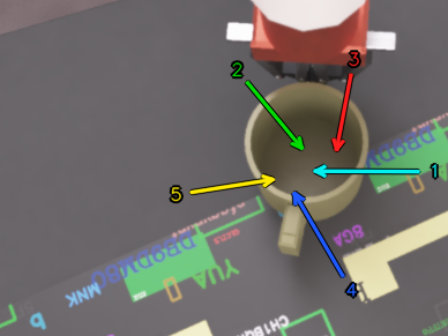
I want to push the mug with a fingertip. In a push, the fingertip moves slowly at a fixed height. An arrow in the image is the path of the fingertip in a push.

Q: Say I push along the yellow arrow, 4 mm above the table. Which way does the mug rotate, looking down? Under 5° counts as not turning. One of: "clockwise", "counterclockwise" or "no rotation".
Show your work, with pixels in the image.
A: The push goes from (191, 192) to (272, 179).
In the image, it goes mostly right.
The center of mass is at (306, 165). Projected to the push's height, it's at (307, 174).
The push's line passes through the center of mass.
Pushing right, through the center of mass, slides it with almost no turn.
Answer: no rotation
